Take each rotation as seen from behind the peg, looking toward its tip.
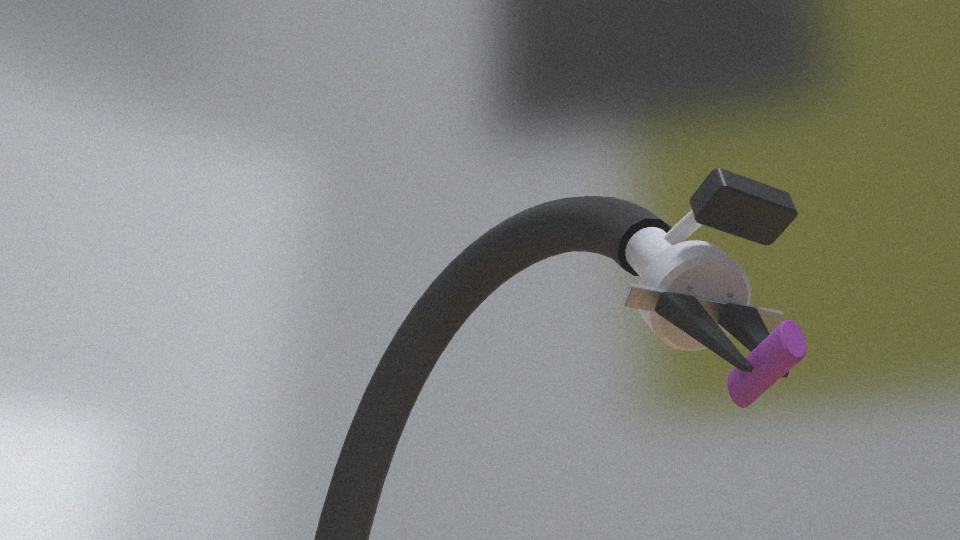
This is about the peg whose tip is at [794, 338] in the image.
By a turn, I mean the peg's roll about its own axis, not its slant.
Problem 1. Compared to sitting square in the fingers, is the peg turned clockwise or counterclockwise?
counterclockwise
